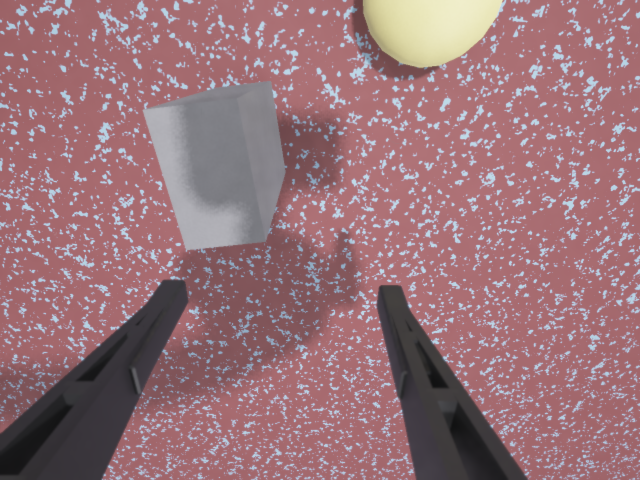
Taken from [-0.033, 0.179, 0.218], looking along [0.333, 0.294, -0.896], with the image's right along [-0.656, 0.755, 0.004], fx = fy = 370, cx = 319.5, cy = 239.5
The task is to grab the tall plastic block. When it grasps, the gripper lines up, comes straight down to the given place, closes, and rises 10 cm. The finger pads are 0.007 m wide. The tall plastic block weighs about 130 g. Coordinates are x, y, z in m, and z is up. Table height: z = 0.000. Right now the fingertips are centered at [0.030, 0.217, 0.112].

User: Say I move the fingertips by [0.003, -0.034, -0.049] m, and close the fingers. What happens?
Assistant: It's held firmly, and lifts cleanly.
